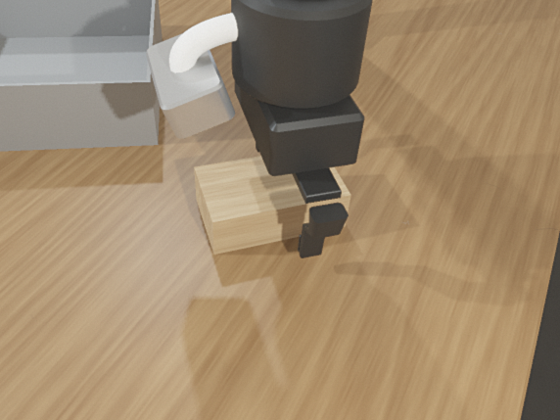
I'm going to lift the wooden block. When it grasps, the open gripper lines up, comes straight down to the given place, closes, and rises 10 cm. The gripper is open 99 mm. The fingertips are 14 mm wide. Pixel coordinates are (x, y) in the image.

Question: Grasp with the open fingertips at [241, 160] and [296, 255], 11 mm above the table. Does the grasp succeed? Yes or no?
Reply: Yes
